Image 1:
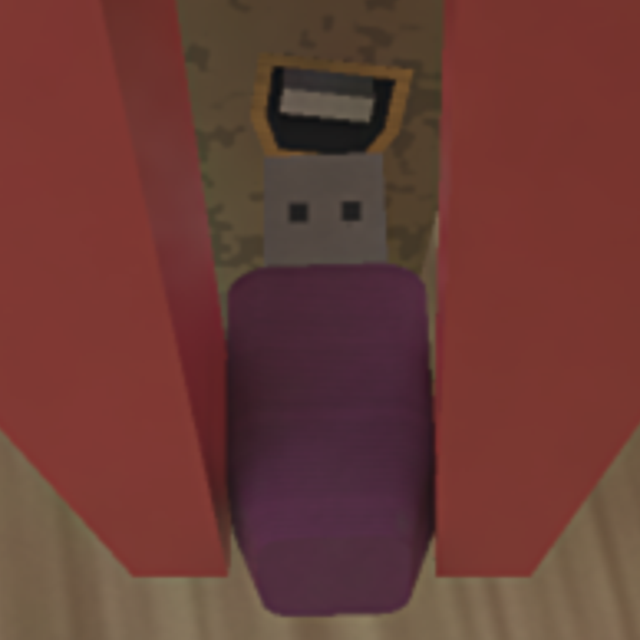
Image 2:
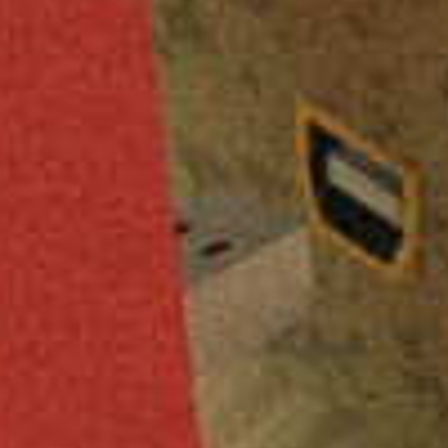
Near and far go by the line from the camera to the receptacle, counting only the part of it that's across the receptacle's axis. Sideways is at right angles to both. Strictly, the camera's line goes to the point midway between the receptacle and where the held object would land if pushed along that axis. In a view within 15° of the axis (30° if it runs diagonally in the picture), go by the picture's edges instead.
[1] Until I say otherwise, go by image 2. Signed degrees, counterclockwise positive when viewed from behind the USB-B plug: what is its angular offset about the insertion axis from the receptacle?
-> +10
